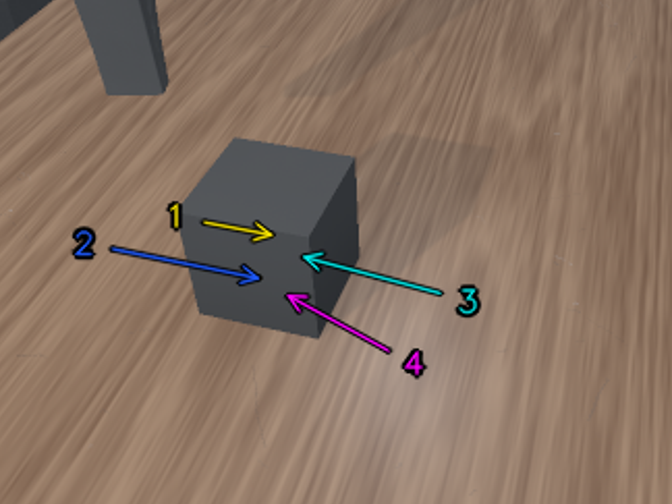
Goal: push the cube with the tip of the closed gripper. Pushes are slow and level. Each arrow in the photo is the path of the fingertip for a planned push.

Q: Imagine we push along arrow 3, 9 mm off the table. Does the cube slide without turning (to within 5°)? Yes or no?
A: No
